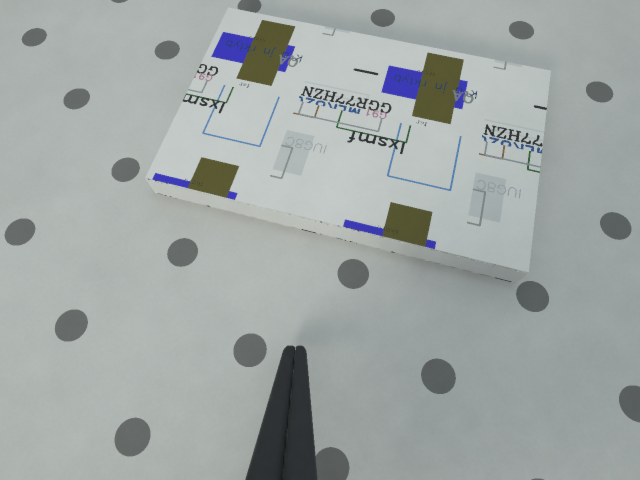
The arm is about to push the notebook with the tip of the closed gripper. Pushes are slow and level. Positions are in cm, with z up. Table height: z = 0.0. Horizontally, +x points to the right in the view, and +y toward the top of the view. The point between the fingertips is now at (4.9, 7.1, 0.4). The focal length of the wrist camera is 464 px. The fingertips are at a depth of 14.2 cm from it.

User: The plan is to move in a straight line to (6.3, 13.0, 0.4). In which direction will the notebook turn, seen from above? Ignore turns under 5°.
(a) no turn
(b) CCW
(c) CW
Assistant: a

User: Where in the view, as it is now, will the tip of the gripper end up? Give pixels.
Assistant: (338, 182)
